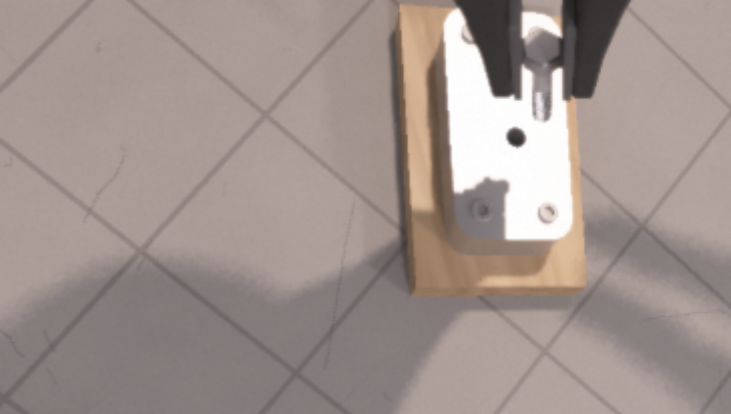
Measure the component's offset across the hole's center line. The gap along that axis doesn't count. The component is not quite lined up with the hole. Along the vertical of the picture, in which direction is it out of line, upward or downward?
Downward
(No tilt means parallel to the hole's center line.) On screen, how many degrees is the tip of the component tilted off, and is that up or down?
6°, down
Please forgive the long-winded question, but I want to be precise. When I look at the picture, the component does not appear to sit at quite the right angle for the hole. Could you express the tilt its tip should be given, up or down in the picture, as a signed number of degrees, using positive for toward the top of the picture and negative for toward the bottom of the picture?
+6°
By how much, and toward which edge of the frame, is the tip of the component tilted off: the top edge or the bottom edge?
6° toward the bottom edge
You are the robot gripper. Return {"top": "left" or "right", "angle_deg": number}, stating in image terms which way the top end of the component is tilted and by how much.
{"top": "left", "angle_deg": 15}
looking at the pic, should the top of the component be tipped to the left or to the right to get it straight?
right
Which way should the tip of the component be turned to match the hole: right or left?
Left
